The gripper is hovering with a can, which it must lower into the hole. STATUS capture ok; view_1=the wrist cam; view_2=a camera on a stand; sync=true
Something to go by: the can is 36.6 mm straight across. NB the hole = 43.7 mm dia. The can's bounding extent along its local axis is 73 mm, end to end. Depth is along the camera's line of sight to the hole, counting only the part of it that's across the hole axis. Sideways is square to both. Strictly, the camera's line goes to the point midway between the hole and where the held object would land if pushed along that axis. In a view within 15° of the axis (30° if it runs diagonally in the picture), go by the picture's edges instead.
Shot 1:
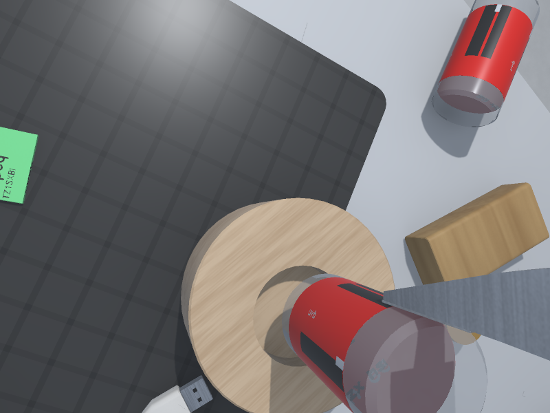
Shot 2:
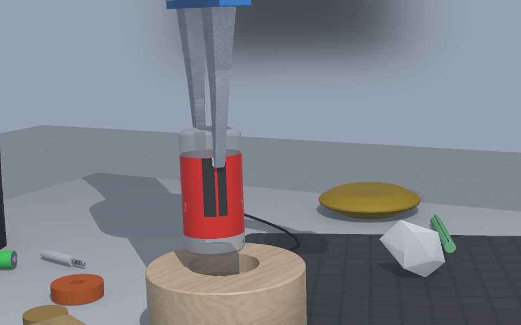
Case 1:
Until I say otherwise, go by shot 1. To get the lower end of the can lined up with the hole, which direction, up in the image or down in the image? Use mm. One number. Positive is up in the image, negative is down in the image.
-4.0

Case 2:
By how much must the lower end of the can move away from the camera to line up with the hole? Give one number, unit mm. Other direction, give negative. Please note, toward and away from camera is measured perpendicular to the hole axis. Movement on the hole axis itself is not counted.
-3.8

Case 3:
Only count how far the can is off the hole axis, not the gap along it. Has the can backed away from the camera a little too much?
Yes

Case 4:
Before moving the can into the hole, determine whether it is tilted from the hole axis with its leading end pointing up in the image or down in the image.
Up

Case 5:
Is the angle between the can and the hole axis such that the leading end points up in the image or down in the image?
Up
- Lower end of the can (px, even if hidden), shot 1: (322, 316)
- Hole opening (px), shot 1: (301, 315)
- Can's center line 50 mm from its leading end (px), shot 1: (386, 359)
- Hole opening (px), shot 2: (223, 263)
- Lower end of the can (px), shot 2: (214, 249)
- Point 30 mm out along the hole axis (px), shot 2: (221, 216)
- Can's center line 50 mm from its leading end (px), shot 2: (211, 166)
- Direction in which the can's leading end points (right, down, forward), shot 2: [0.03, 0.99, 0.15]
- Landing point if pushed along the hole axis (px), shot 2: (215, 265)
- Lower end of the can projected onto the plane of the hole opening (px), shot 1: (313, 311)
